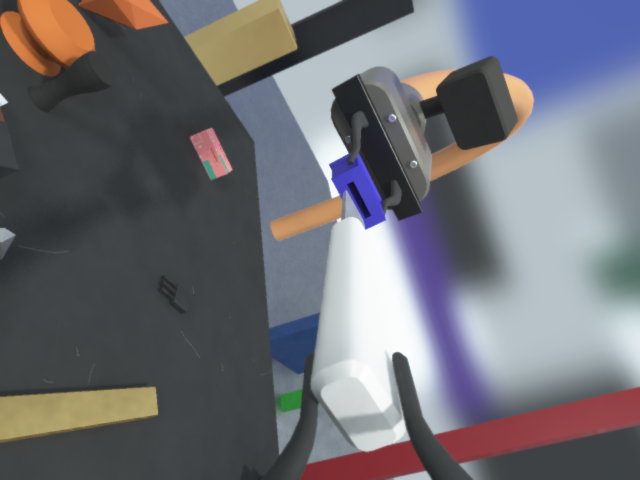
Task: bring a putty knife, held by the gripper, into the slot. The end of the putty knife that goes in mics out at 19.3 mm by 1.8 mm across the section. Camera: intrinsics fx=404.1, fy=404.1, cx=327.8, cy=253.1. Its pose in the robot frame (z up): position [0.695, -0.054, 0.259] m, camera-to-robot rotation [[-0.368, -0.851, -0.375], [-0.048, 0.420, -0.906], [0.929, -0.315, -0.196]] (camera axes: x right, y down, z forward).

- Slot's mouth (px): [359, 200]
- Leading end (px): [353, 205]
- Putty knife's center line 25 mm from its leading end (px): [354, 220]
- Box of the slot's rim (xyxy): [346, 181, 371, 218]
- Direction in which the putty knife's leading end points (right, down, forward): [0.05, -0.38, 0.92]
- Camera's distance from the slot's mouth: 21.6 cm
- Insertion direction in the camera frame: [0.02, -0.41, 0.91]
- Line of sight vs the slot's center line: 17°
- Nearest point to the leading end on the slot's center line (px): [360, 205]
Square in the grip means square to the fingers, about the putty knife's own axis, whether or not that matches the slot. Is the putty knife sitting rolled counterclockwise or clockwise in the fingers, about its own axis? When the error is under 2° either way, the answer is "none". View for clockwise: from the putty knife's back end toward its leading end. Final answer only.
Counterclockwise
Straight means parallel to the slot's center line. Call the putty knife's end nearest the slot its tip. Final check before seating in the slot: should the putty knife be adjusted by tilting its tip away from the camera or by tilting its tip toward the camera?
It should be adjusted by tilting its tip 2° toward the camera.
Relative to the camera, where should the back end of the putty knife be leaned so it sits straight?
Away from the camera
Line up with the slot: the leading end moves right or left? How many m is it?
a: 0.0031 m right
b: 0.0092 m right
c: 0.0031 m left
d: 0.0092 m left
a
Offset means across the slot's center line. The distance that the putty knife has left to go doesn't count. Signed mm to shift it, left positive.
-3.1 mm
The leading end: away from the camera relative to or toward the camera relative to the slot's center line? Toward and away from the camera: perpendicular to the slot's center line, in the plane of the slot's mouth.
Toward
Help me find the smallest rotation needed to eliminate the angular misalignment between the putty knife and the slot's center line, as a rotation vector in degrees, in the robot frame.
[1, 0, 2]
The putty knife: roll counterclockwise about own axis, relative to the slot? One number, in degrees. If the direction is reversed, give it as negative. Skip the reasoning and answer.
+1
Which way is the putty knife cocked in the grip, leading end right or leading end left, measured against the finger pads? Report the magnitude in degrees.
2° right
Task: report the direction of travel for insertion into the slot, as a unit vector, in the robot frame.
[0.00, -1.00, -0.03]
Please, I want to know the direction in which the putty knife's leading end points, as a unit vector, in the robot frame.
[-0.04, -1.00, -0.01]
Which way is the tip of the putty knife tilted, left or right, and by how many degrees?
Right, 2 degrees
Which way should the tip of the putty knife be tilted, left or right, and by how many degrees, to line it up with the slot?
Left, 2 degrees
